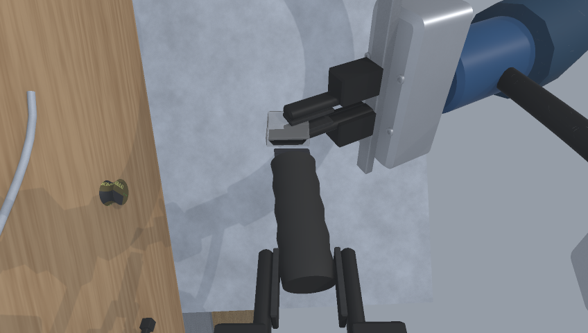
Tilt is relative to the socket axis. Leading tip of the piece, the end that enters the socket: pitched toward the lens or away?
Toward the lens

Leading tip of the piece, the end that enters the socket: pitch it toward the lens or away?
Away

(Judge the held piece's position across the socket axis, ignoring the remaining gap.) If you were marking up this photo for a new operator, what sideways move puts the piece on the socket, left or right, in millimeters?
Left, 2 mm

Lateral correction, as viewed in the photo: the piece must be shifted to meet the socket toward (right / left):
Left

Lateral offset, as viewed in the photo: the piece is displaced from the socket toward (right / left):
Right

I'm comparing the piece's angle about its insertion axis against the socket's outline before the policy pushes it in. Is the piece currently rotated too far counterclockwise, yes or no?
No.

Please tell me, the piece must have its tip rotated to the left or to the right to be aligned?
To the right.
